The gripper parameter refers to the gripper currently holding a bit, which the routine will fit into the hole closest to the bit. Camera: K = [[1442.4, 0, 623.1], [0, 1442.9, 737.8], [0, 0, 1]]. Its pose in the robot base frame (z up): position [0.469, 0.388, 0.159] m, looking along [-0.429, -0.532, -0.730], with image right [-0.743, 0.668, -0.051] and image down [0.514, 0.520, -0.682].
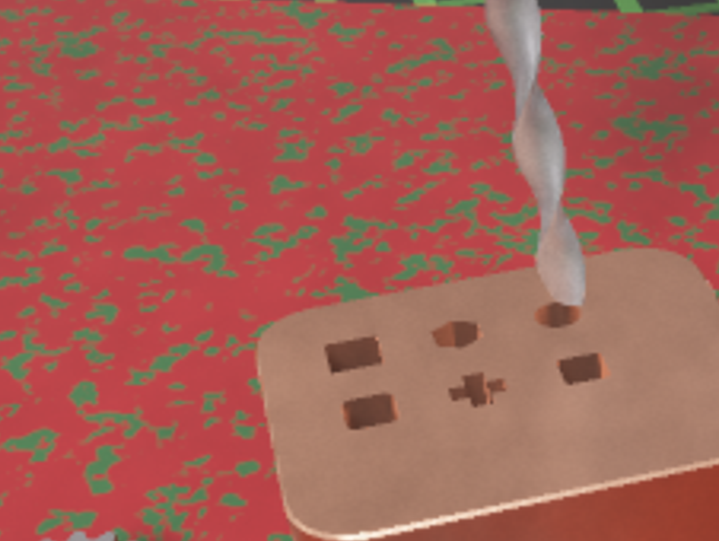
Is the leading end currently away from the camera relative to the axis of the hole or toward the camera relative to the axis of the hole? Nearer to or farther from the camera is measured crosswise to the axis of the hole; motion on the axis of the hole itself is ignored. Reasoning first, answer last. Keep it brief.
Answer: Leading end at [567, 297], hole at [557, 314]
Gap along the axis ≈ 4.3 mm
Pushed straight in, it lands at [569, 323]
Its miss has a component of 10.1 px toward the camera
Scale that way ≈ 3.59 px/mm
Offset = 10.1 / 3.59 = 2.8 mm
Answer: Toward
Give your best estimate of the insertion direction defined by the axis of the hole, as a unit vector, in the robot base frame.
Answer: [0.00, 0.00, -1.00]
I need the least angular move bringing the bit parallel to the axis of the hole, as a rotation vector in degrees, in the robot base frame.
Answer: [-3, -5, 0]
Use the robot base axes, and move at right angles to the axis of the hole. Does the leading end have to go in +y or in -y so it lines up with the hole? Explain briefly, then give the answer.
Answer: Move right ≈ -1.6 mm, along [-0.79, 0.61, 0.00]
Move away from the camera ≈ 2.8 mm, along [-0.61, -0.79, 0.00]
y: -1.6 × 0.61 + 2.8 × -0.79 = -3.2 mm
Answer: -y
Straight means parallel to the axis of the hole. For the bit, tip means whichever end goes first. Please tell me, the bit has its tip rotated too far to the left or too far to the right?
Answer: Too far to the right.
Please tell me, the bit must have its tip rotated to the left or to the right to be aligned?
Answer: To the left.
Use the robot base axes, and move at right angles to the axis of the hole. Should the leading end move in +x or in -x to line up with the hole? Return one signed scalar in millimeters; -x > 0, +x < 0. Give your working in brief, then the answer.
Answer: Move right ≈ -1.6 mm, along [-0.79, 0.61, 0.00]
Move away from the camera ≈ 2.8 mm, along [-0.61, -0.79, 0.00]
x: -1.6 × -0.79 + 2.8 × -0.61 = -0.4 mm
Answer: 0.4
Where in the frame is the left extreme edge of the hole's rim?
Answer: [533, 316]
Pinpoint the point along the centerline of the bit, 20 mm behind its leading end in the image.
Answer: [541, 165]
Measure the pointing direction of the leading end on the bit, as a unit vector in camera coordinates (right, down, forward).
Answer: [0.14, 0.66, 0.73]
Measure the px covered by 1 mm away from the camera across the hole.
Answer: 3.6
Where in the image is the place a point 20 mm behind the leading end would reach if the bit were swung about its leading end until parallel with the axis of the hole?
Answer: [555, 162]
